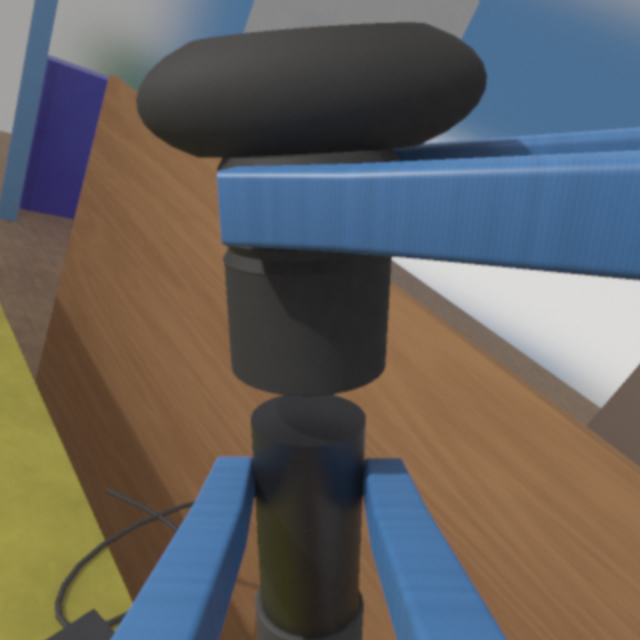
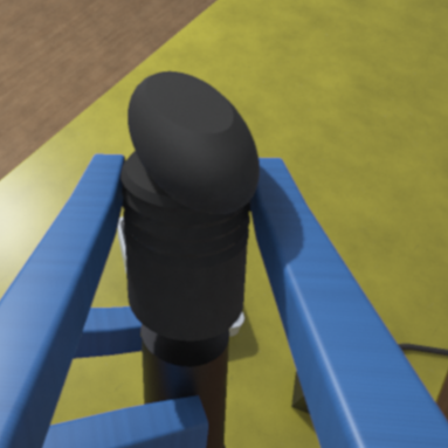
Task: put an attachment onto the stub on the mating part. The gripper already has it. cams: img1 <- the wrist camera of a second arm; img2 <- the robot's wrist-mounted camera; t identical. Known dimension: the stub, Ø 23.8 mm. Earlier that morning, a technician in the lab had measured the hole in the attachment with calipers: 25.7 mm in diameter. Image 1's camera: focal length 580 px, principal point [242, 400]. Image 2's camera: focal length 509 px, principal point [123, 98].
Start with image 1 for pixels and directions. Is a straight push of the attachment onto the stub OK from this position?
Yes. It's lined up and straight, so guide it straight on.
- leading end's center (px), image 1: [307, 363]
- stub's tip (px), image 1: [307, 417]
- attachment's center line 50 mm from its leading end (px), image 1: [305, 75]
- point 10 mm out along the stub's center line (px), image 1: [307, 372]
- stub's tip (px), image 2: [184, 329]
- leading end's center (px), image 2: [185, 294]
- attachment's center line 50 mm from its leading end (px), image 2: [186, 121]
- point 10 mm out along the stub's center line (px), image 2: [185, 300]
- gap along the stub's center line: 12 mm
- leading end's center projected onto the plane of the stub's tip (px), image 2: [184, 329]
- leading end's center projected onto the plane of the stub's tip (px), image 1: [307, 417]
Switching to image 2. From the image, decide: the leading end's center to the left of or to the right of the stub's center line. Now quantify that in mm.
0 mm
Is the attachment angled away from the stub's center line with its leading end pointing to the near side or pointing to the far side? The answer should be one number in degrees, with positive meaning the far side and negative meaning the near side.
0
